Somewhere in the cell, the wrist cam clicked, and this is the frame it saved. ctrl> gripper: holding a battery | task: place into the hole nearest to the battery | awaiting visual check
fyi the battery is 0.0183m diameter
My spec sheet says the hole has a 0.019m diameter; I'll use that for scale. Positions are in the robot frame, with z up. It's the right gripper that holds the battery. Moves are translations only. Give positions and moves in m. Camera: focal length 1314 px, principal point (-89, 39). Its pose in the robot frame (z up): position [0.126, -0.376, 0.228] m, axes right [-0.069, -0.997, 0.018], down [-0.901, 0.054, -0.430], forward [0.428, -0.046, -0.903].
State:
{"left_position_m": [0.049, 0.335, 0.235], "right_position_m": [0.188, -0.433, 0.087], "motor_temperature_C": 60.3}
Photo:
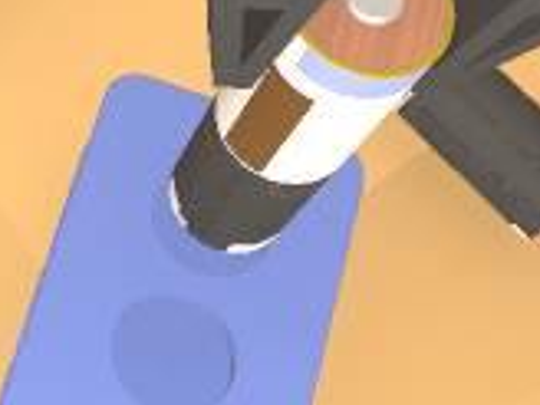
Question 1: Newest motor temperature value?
60.3 C

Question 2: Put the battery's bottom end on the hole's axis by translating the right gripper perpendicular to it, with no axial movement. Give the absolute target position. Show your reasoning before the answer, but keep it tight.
Now at [0.188, -0.433, 0.087]
Move by [-0.001, 0.001, 0.000]
x: 0.188 - 0.001 = 0.187
y: -0.433 + 0.001 = -0.432
z: 0.087 + 0.000 = 0.087
Answer: [0.187, -0.432, 0.087]
